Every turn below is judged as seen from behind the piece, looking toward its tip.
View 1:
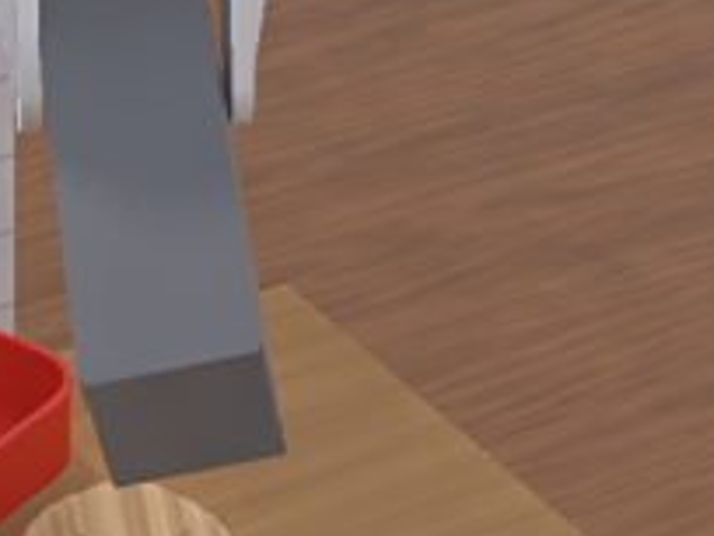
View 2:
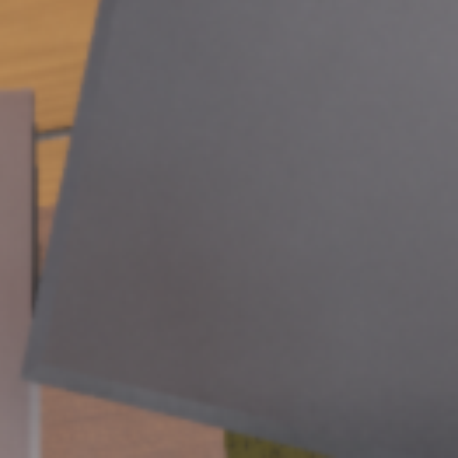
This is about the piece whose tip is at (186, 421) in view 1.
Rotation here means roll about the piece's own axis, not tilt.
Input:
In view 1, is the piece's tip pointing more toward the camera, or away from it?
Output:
toward

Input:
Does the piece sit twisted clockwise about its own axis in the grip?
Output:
yes
